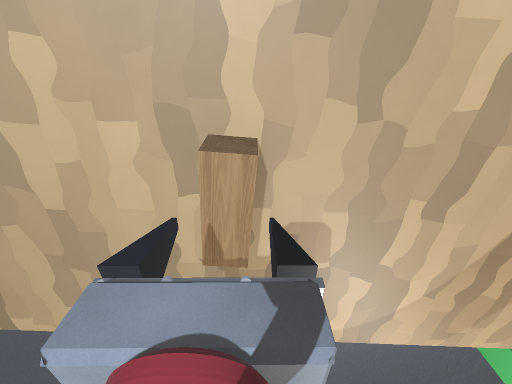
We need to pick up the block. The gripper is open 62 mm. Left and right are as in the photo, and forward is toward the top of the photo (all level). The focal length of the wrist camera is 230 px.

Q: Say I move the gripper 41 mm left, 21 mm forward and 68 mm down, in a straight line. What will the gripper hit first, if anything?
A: The block

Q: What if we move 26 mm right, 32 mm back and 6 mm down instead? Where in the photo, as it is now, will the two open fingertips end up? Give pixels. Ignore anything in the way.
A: (220, 250) and (300, 250)

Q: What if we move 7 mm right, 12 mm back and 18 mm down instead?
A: (195, 220) and (276, 220)

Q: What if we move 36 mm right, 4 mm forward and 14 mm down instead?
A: (232, 205) and (317, 206)

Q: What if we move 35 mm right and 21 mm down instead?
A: (231, 205) and (312, 205)
